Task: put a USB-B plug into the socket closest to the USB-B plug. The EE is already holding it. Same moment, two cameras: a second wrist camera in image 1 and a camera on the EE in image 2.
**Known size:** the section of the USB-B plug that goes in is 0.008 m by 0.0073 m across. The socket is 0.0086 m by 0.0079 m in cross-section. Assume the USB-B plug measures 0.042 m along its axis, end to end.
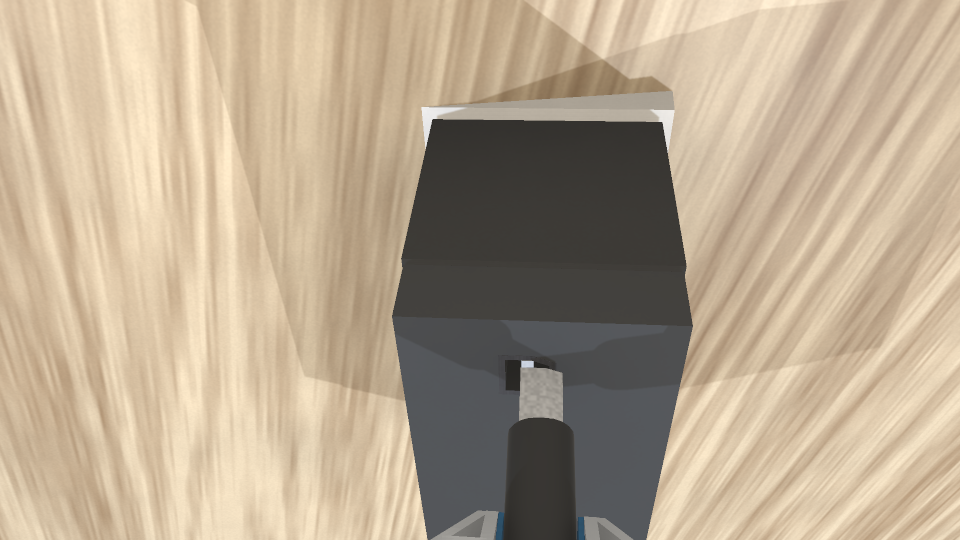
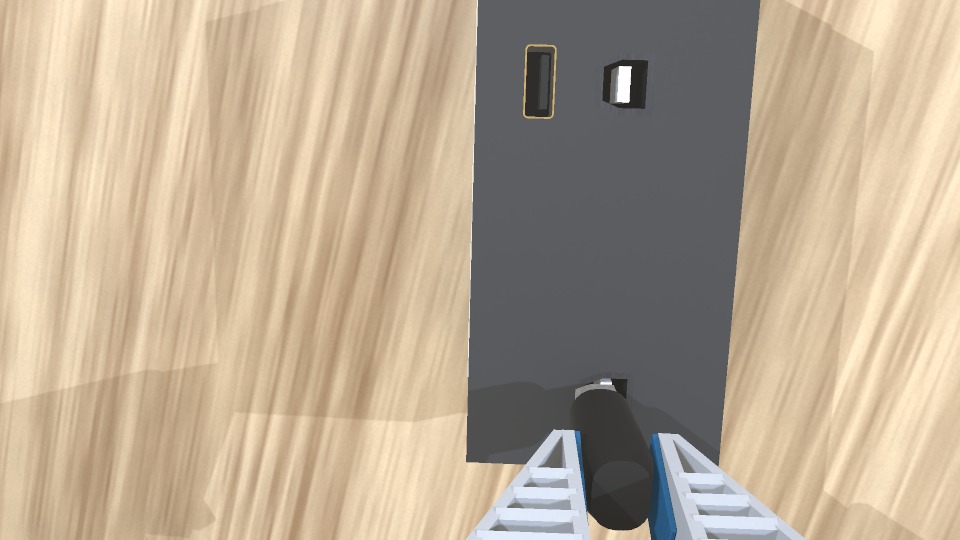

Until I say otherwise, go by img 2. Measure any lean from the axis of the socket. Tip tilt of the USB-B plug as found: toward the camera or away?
As found, the tip is tilted 3° away from the camera.

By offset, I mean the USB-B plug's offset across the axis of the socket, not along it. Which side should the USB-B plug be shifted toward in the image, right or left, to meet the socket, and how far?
Right, 2.6 mm

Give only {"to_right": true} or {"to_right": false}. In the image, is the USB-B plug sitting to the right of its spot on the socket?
{"to_right": false}

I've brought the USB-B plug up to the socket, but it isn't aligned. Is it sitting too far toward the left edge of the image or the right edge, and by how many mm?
The left edge, 2.6 mm
